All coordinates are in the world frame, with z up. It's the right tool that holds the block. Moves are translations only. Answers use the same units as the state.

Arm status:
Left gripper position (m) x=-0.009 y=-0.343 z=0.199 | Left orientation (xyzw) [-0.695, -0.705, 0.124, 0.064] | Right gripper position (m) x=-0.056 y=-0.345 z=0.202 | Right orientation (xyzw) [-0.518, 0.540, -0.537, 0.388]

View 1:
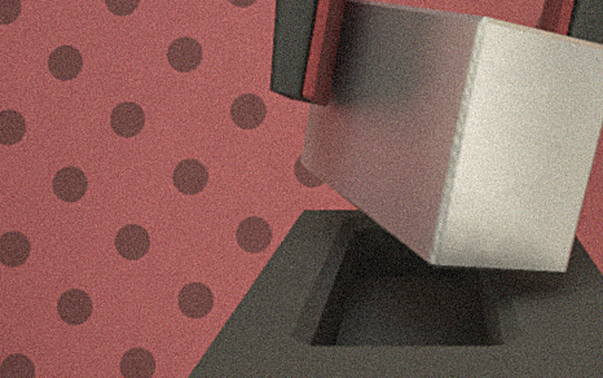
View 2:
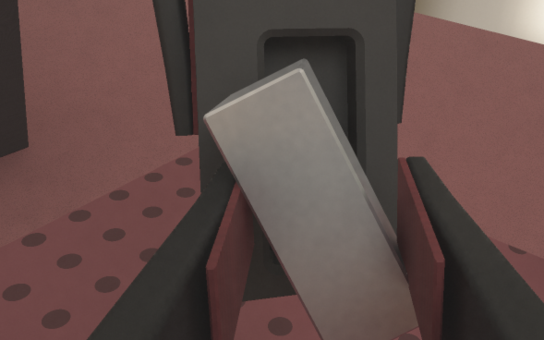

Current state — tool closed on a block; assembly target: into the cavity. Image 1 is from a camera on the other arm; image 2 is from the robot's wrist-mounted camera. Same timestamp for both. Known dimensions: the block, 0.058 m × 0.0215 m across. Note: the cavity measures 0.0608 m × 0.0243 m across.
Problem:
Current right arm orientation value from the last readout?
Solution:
[-0.518, 0.540, -0.537, 0.388]
